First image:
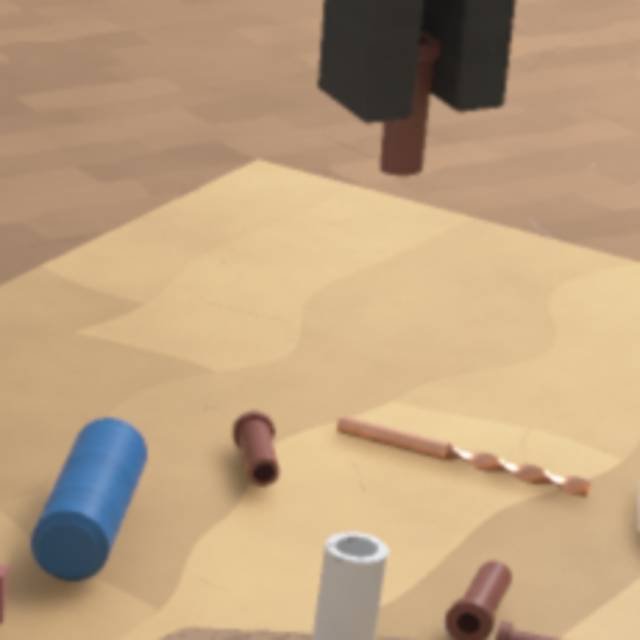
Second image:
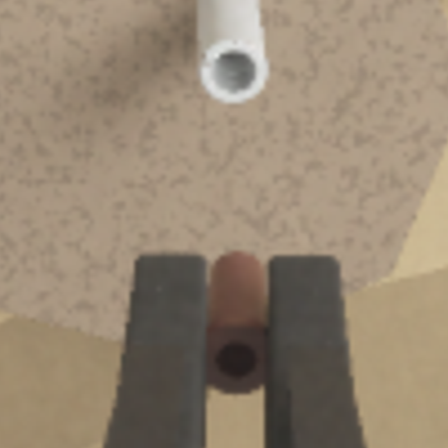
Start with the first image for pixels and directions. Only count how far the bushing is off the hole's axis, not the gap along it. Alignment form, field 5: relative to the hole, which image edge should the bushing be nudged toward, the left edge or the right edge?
Right edge
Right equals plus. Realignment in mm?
2 mm
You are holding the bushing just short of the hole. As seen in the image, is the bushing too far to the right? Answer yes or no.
No
